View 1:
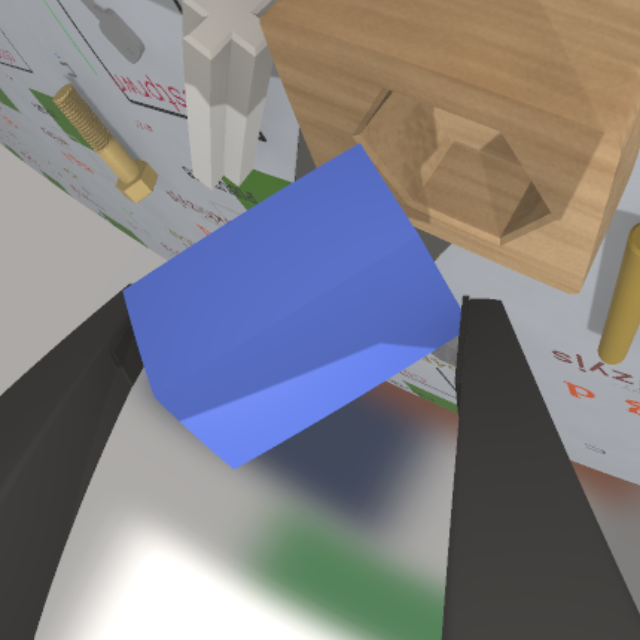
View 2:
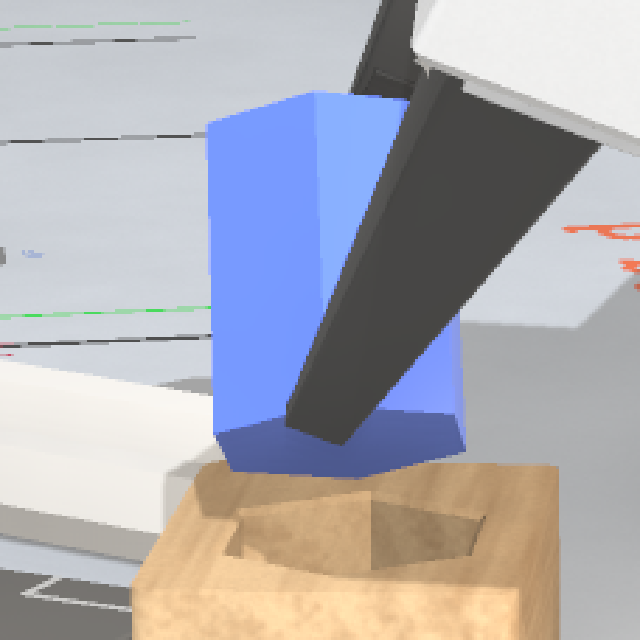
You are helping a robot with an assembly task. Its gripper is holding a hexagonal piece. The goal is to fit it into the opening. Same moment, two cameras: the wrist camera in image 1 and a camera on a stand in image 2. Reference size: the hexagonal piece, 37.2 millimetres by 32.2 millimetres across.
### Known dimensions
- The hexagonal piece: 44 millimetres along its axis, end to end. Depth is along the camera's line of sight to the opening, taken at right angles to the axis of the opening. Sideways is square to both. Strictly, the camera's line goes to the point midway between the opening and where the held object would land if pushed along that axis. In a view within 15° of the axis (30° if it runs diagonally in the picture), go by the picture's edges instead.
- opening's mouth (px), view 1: (447, 175)
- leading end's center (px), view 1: (412, 236)
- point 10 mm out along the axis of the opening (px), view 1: (418, 221)
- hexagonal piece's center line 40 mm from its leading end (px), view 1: (211, 358)
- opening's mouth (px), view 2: (351, 532)
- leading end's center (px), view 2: (341, 443)
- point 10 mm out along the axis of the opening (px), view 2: (351, 460)
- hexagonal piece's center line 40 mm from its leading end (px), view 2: (331, 164)
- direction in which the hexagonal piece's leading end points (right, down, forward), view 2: [0.09, 0.90, -0.42]
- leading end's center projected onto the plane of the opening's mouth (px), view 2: (342, 531)
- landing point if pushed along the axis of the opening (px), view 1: (447, 179)
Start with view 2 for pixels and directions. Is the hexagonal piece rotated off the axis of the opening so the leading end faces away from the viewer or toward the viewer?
toward
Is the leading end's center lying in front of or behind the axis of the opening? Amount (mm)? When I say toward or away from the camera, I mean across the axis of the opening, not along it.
behind, 0.2 mm
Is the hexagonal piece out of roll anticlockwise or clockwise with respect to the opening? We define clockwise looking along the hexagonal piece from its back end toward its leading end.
anticlockwise
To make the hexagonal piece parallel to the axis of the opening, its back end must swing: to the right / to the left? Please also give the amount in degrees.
right, 2°
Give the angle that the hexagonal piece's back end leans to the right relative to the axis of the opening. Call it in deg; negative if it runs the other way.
-2
